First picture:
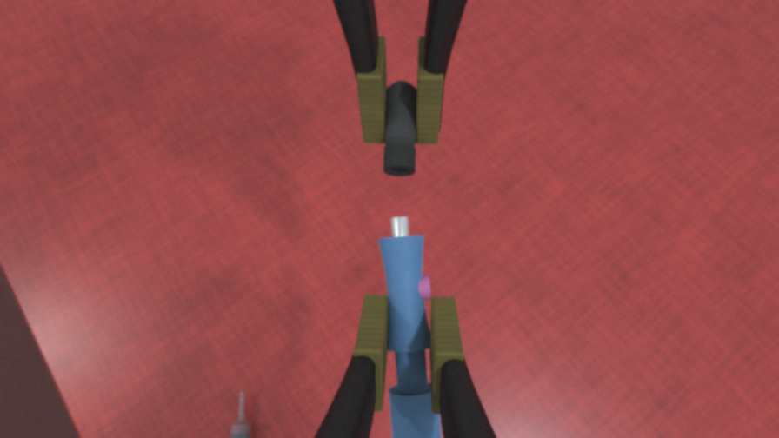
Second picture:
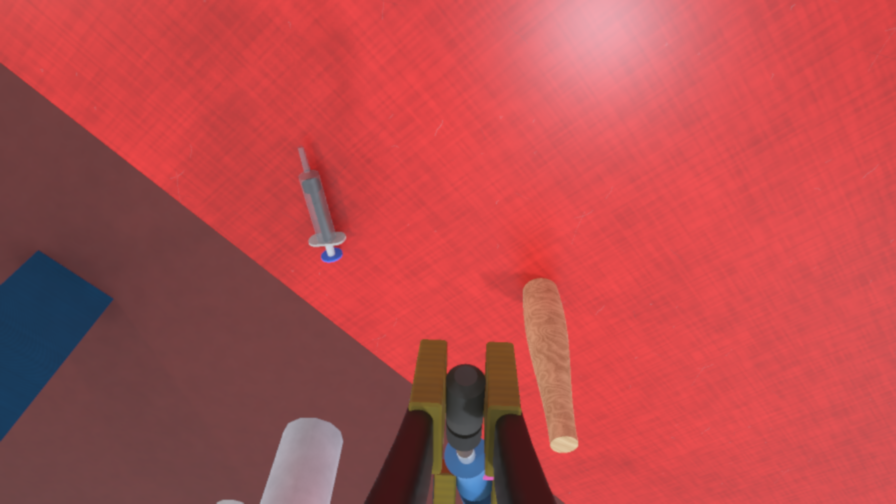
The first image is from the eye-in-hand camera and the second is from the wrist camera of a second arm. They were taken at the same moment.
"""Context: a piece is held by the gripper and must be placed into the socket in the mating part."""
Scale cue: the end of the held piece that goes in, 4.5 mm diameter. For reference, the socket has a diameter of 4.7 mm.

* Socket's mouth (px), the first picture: (399, 171)
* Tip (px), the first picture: (399, 217)
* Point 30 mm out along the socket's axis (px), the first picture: (395, 287)
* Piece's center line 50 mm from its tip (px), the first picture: (415, 419)
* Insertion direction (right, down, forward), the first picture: [0.03, -0.97, 0.26]
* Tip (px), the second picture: (464, 449)
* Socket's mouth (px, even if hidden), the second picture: (463, 434)
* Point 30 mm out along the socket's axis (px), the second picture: (462, 487)
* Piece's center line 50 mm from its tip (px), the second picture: (479, 493)
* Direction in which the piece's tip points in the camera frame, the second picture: [-0.12, -0.58, -0.81]
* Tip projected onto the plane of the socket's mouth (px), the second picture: (465, 426)
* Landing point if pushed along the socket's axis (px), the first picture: (400, 173)
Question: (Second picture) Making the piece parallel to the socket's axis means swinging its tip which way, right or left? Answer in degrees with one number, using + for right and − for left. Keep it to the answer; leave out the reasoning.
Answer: 6
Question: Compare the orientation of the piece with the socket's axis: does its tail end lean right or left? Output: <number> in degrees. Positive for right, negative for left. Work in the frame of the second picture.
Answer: 6
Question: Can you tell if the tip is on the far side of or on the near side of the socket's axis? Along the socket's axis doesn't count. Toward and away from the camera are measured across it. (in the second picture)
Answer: Far side
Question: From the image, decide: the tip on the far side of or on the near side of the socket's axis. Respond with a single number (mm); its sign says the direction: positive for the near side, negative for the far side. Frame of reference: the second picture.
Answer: -2.1
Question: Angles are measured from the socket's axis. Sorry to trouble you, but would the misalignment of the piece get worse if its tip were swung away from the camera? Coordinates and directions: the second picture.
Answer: No
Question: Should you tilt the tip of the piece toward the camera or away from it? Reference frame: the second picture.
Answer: away
